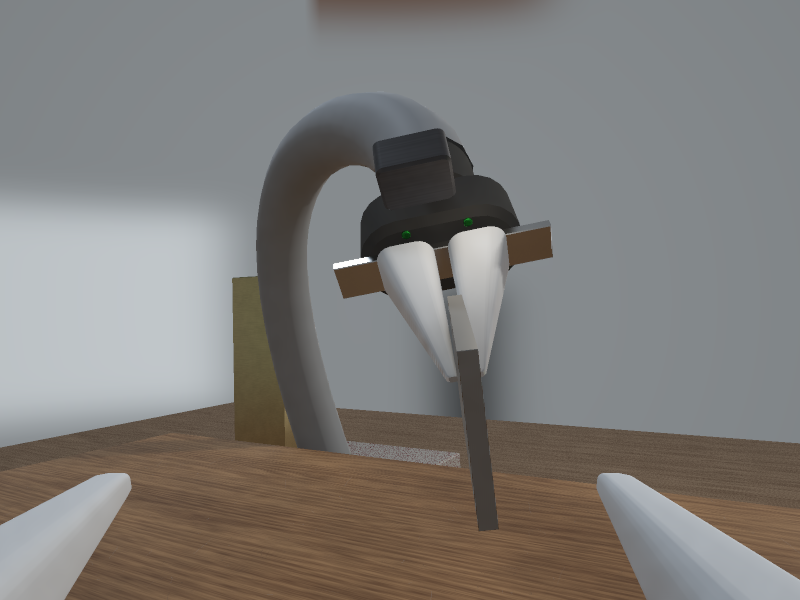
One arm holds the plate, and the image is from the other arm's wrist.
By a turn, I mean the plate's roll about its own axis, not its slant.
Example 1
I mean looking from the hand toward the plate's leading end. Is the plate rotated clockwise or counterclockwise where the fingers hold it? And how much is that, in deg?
Counterclockwise, 4°
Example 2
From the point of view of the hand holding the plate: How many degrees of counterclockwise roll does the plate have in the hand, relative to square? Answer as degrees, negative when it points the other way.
4
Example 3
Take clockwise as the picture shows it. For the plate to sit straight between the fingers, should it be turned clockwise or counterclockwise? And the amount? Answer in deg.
Counterclockwise, 4°
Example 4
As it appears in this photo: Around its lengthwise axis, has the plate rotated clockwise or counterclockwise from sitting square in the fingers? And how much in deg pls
Clockwise, 4°
